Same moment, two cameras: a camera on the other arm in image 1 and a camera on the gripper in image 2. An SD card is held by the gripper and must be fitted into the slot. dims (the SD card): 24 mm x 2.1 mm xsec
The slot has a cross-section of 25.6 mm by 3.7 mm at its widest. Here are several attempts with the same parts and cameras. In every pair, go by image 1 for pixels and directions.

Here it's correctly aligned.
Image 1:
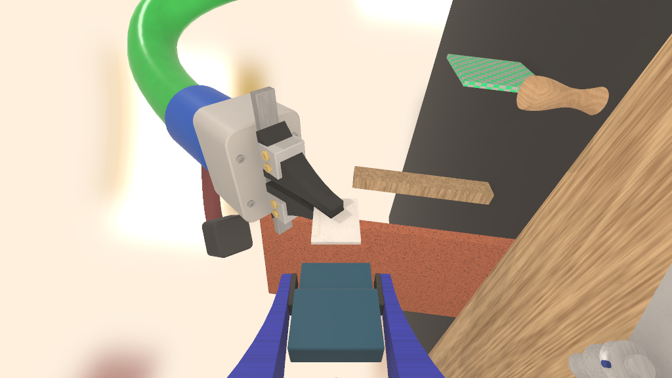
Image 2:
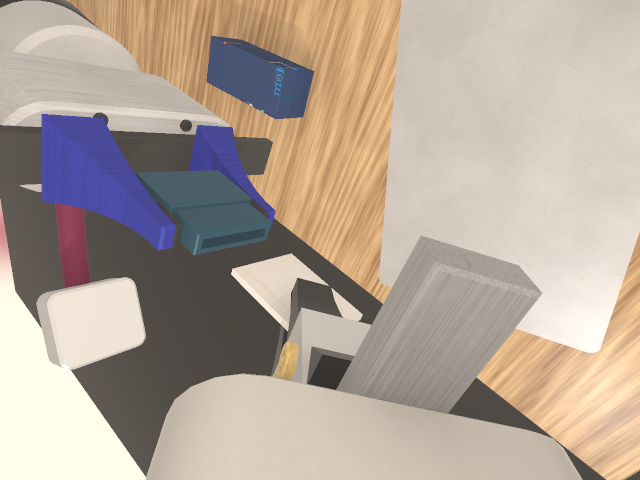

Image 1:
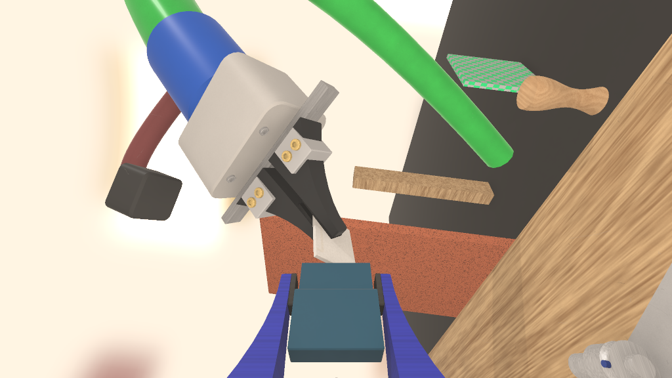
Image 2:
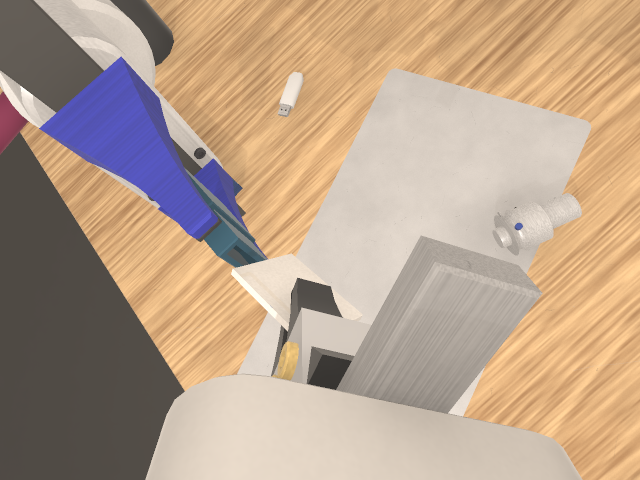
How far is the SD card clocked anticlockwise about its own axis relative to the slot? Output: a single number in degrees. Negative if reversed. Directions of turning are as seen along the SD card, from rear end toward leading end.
39
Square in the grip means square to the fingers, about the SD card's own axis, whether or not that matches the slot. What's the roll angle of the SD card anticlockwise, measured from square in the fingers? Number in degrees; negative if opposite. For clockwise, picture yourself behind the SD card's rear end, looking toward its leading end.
0
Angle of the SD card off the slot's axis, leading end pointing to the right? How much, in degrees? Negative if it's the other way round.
5
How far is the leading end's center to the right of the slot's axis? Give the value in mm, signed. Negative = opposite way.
0.1
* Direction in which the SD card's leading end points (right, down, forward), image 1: [0.08, 0.55, -0.83]

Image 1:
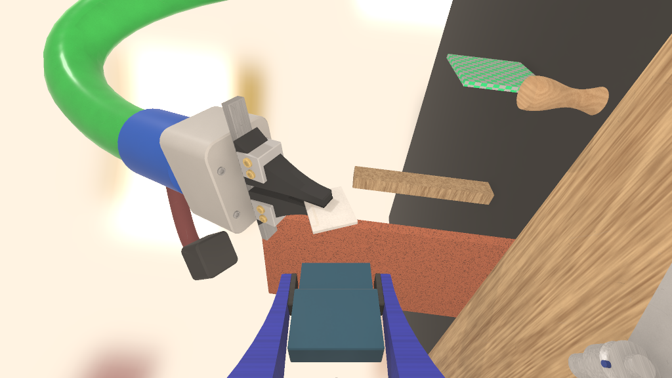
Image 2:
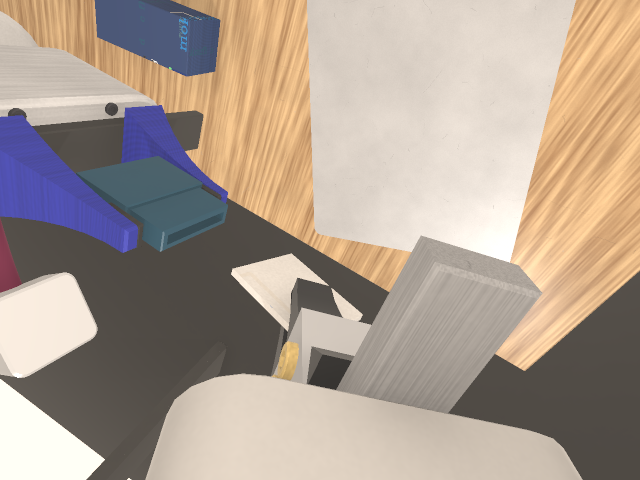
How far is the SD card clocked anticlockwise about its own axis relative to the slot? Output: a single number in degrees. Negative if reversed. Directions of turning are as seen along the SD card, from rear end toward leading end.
-3
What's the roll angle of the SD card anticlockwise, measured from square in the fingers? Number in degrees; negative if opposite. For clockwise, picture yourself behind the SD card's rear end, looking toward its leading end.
0
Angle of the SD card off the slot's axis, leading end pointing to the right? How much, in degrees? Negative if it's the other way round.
15
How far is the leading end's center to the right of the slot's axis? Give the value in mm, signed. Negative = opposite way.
-0.1
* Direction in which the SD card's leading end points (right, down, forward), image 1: [0.26, 0.58, -0.77]
